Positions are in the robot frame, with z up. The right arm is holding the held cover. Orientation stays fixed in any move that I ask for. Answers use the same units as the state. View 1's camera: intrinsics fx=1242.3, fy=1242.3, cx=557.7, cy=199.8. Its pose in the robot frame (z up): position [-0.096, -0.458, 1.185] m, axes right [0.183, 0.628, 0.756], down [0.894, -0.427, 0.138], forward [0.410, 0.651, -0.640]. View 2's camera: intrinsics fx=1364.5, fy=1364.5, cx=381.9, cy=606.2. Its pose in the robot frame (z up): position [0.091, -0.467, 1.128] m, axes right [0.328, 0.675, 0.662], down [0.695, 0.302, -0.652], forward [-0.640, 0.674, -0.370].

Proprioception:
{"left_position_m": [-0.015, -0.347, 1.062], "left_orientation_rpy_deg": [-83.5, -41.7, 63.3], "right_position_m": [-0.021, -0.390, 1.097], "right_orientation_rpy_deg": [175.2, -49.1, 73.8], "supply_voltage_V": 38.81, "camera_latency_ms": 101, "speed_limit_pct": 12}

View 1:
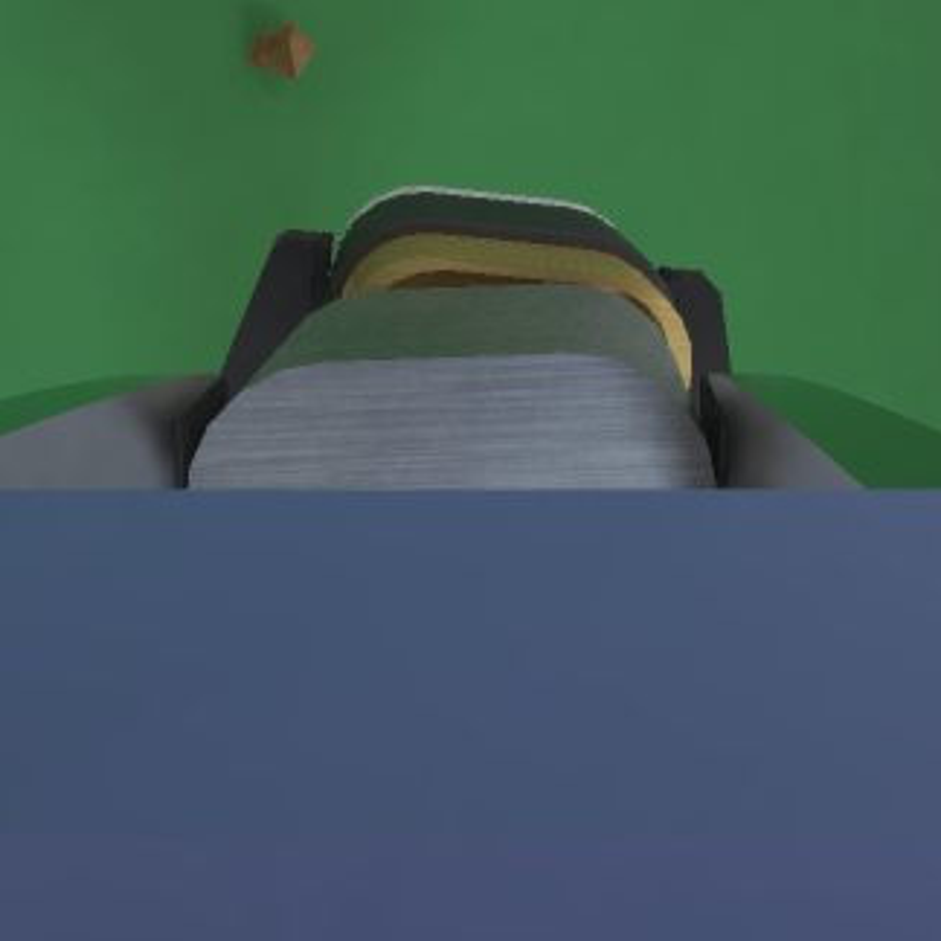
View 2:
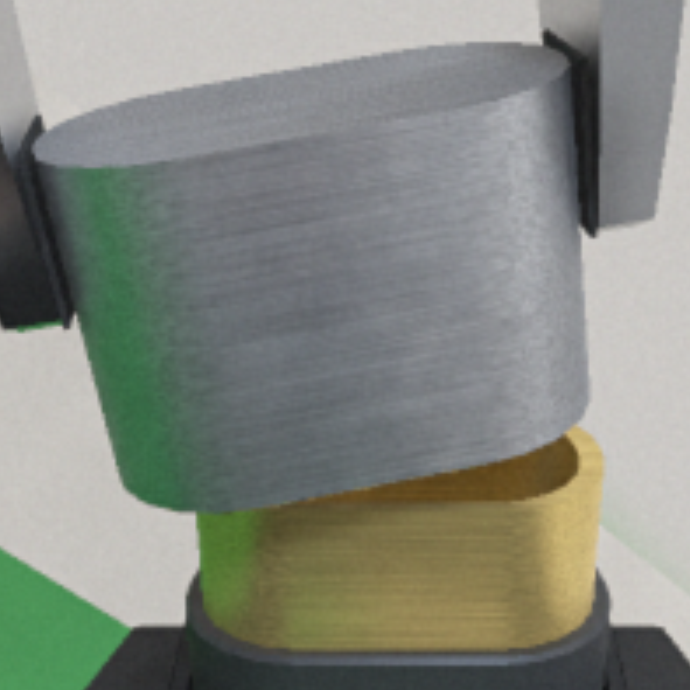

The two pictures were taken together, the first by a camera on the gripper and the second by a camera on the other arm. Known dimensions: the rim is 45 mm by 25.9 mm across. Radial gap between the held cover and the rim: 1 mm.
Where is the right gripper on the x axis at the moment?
-0.021

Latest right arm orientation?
[175.2, -49.1, 73.8]

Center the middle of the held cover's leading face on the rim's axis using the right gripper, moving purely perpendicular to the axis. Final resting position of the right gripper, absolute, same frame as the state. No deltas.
[-0.023, -0.385, 1.100]

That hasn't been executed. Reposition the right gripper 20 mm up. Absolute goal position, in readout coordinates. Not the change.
[-0.021, -0.390, 1.117]
